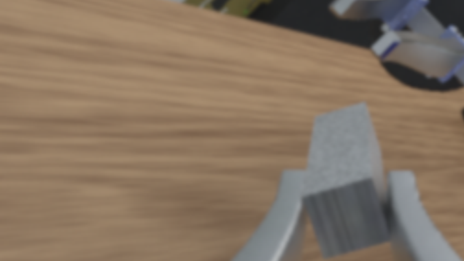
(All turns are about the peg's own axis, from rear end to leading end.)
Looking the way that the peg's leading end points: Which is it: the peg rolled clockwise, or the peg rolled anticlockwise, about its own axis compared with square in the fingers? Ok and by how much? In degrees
anticlockwise, 17°
